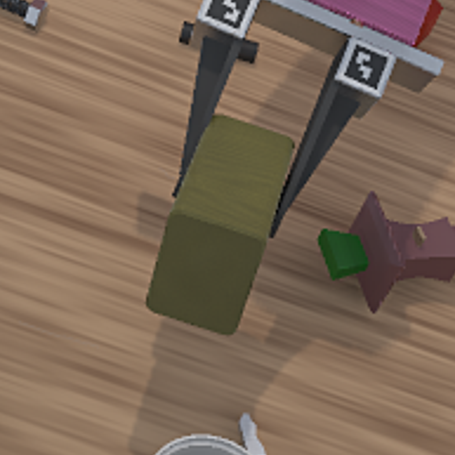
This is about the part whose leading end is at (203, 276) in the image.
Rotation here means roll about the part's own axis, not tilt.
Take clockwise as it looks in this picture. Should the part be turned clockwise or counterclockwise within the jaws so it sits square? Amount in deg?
6 degrees clockwise
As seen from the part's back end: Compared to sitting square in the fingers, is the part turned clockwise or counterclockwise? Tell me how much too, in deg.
6 degrees clockwise
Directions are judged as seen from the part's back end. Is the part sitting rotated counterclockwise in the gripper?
no
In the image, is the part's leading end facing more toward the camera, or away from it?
toward
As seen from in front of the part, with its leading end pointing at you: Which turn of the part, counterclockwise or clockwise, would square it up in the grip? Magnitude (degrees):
6 degrees clockwise
